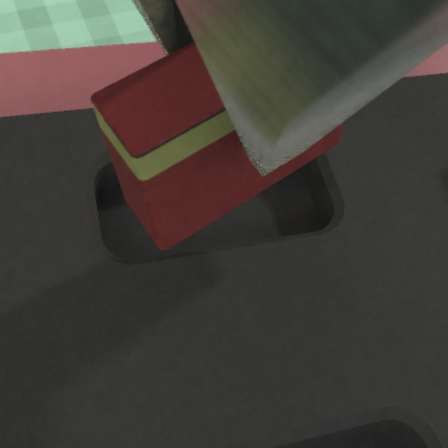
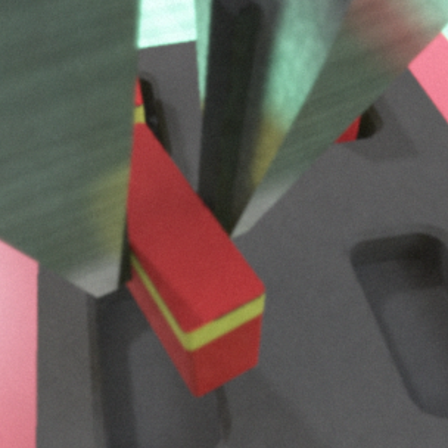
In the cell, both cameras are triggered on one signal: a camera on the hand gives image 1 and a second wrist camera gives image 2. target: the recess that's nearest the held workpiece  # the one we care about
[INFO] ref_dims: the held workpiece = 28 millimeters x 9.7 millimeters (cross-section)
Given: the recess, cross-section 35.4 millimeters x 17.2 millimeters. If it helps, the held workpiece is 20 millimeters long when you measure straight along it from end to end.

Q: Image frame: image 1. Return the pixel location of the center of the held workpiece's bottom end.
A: (235, 169)
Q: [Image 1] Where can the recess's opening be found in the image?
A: (217, 190)
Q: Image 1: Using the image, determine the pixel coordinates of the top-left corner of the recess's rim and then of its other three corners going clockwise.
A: (89, 158), (309, 132), (344, 223), (105, 261)
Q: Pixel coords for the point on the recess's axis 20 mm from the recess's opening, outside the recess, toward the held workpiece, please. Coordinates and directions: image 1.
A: (237, 105)
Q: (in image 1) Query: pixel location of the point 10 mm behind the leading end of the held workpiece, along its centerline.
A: (231, 122)
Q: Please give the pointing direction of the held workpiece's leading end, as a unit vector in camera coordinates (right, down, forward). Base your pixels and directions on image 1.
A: [0.05, 0.58, 0.81]
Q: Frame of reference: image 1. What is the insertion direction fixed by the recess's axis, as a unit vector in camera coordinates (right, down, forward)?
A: [-0.14, 0.58, 0.81]
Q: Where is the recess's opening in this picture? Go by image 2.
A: (152, 352)
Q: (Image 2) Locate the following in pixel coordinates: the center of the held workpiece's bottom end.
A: (175, 299)
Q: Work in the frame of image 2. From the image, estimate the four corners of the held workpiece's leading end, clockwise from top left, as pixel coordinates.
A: (102, 243), (159, 215), (260, 363), (195, 399)
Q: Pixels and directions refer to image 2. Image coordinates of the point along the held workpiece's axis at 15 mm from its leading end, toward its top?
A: (165, 240)
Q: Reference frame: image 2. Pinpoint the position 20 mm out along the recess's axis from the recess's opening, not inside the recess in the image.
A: (137, 267)
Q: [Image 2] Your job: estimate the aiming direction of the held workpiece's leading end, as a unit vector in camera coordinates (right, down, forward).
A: [0.10, 0.47, 0.88]
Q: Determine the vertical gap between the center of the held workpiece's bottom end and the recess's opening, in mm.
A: 12.4
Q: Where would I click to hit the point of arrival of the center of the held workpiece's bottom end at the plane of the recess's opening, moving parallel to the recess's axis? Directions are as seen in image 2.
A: (180, 349)
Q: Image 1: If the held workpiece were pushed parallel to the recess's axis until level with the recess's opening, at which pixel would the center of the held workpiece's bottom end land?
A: (222, 216)
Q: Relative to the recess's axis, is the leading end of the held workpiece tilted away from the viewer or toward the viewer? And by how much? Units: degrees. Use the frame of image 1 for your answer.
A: 2° away
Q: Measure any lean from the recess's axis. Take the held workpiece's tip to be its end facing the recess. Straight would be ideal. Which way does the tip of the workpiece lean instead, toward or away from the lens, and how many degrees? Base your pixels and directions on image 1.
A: Away from the lens, 2°
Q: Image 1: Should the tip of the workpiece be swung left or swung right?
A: It should be swung left.
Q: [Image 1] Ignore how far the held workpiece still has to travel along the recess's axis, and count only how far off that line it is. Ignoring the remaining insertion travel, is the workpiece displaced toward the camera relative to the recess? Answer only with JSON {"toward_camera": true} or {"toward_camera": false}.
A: {"toward_camera": true}
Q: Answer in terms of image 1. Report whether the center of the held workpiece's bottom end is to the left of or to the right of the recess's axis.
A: right
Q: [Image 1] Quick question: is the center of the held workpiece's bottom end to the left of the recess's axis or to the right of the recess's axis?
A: right
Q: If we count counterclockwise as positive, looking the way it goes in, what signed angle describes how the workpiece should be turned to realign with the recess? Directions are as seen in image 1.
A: -20°
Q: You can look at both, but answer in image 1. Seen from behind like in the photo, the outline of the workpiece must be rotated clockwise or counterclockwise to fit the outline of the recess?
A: clockwise
